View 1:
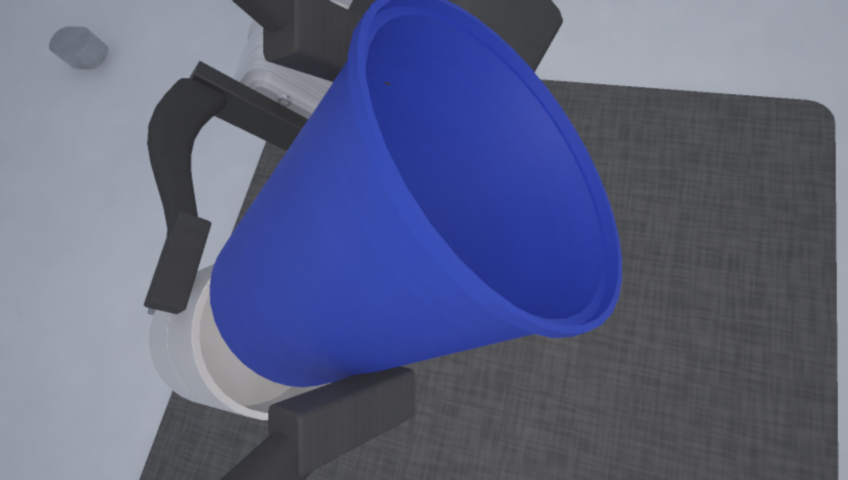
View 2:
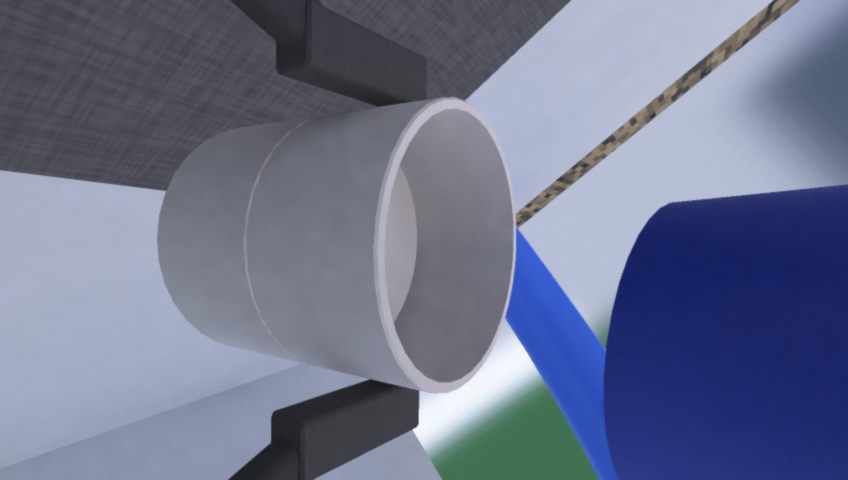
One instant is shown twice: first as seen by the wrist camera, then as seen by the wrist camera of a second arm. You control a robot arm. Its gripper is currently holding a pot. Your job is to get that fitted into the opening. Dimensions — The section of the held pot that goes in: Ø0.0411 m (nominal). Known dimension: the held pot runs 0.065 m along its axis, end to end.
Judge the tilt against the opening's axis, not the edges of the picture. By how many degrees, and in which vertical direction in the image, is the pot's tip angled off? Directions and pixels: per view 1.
14° down

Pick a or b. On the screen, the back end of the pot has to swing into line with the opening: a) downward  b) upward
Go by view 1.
a

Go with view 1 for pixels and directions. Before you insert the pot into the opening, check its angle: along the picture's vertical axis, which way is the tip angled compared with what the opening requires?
Down

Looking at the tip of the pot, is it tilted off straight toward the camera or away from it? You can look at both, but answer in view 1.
Toward

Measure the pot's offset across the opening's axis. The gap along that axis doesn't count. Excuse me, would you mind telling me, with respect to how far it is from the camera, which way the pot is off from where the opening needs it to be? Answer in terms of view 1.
Too near the camera

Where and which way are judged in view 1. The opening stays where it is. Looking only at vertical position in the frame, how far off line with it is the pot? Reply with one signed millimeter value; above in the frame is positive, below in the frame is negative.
+7 mm

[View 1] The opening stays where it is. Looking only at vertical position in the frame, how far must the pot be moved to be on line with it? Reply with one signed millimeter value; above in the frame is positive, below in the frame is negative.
-7 mm

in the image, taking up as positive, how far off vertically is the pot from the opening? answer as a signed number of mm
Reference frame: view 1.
+7 mm
